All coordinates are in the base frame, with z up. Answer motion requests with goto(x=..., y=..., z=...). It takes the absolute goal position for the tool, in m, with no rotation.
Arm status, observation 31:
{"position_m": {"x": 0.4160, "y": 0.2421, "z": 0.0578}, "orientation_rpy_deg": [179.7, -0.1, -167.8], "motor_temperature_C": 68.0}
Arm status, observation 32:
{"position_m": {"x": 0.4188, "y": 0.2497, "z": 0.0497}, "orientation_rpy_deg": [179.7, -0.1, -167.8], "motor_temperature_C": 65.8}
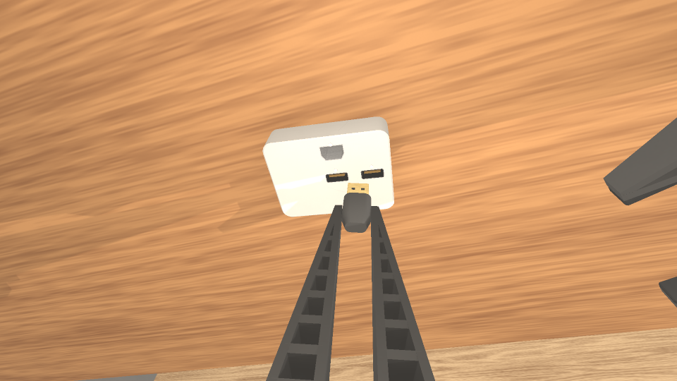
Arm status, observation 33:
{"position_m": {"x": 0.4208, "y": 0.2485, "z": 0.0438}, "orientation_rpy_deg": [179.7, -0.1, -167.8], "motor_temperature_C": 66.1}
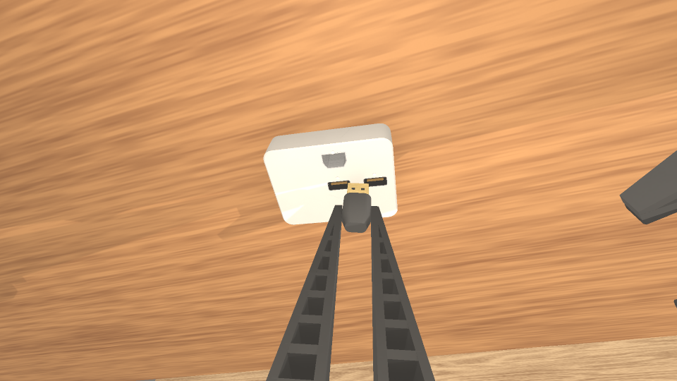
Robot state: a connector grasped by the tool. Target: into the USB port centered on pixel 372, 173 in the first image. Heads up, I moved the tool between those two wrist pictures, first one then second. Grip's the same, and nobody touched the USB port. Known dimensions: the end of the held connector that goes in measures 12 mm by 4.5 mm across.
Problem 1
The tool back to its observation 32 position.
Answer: goto(x=0.4188, y=0.2497, z=0.0497)
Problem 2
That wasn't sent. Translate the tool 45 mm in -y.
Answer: goto(x=0.4208, y=0.2035, z=0.0438)
